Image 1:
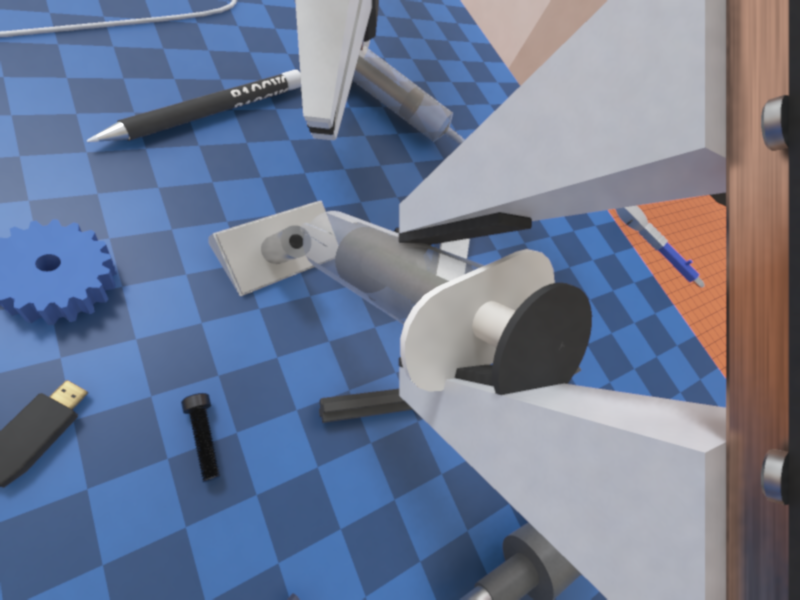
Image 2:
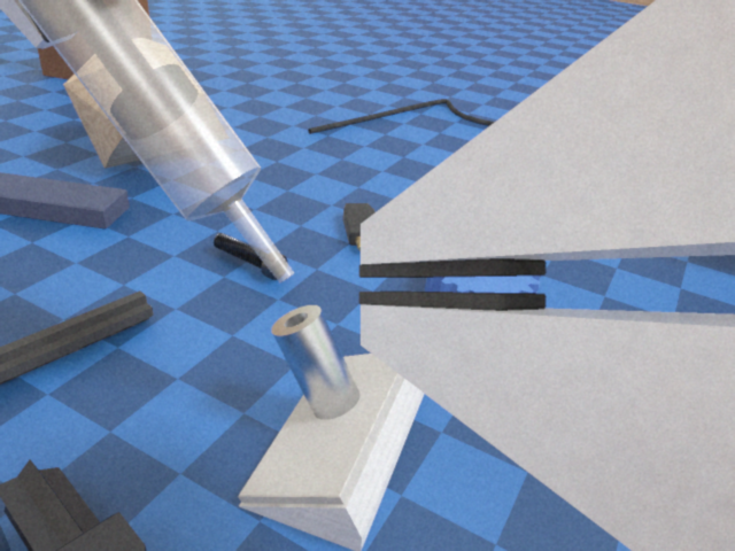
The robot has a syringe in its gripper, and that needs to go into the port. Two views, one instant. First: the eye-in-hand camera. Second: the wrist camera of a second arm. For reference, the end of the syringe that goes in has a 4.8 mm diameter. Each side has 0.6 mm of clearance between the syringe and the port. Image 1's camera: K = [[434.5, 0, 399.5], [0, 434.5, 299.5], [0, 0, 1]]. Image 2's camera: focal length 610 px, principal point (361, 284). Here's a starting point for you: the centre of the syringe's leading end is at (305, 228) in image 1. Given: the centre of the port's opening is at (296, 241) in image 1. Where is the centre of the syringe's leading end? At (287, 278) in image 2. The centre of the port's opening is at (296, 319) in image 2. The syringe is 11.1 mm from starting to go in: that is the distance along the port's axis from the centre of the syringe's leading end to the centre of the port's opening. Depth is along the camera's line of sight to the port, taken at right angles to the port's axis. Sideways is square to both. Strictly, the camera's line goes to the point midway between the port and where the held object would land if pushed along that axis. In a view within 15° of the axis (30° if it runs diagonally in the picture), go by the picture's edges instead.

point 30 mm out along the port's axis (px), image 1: (329, 228)
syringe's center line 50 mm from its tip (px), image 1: (373, 262)
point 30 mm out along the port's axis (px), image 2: (239, 204)
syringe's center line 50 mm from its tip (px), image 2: (147, 92)
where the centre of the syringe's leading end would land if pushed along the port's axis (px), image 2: (307, 319)
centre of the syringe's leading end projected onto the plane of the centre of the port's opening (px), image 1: (294, 233)
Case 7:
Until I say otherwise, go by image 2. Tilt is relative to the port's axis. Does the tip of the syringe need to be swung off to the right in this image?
No.
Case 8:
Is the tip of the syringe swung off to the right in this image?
Yes.
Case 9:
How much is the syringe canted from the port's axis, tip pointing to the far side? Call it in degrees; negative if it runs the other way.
-18
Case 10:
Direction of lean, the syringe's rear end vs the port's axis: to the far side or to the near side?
far side
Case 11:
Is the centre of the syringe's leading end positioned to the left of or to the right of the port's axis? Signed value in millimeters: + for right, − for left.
2.3
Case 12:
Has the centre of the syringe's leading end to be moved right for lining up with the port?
no
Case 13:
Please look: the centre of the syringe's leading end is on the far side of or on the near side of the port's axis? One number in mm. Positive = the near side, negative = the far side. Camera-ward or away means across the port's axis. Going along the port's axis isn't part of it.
2.4
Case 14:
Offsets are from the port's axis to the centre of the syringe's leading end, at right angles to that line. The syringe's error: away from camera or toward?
Toward the camera.
